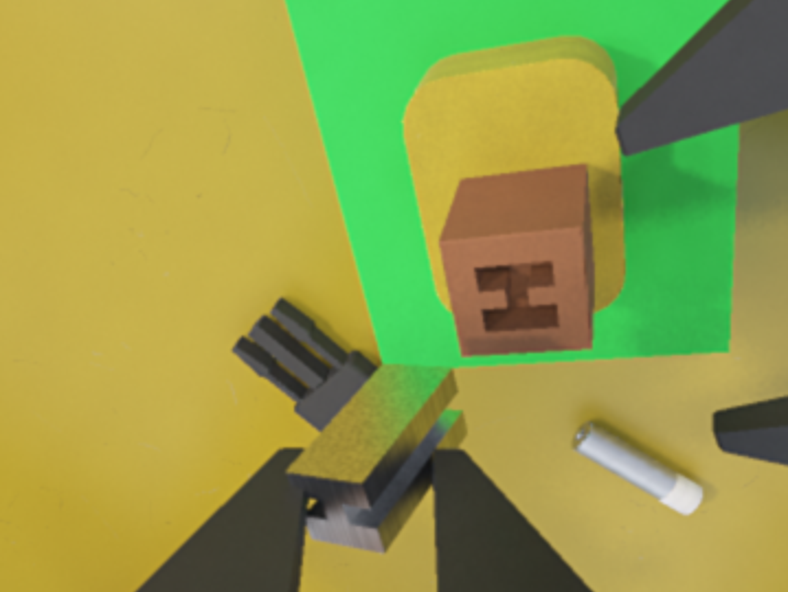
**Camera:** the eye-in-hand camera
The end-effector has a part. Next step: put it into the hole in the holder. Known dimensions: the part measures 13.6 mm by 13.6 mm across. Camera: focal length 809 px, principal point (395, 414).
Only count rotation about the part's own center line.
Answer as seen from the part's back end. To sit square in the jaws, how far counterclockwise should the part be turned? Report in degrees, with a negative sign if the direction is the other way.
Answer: -16
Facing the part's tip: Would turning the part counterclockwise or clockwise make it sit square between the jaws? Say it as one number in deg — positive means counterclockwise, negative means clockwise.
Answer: 16
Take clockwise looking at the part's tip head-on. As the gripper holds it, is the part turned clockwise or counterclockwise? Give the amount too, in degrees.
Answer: clockwise, 16°
